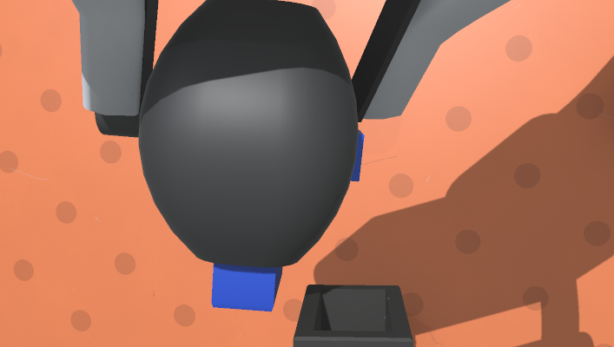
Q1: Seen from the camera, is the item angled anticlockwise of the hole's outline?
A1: Yes
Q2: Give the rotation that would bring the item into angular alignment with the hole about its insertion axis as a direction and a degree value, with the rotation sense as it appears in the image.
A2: clockwise 3 deg
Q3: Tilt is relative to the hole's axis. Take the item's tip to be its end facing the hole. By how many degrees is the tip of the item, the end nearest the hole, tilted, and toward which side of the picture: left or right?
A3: 5° to the left
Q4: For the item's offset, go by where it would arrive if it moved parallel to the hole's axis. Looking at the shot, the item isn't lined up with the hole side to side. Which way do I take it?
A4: Right
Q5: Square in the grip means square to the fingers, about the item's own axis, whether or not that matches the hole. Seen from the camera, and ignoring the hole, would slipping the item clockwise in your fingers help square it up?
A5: No
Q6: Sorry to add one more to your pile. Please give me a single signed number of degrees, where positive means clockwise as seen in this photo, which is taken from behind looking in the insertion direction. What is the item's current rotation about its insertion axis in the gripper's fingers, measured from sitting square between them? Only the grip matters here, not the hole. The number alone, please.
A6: 23
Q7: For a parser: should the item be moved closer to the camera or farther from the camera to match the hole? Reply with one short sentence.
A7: It should be moved closer to the camera.
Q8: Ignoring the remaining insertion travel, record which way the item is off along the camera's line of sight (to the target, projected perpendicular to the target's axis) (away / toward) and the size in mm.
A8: Away, 2.7 mm
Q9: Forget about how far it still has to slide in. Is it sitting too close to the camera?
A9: No
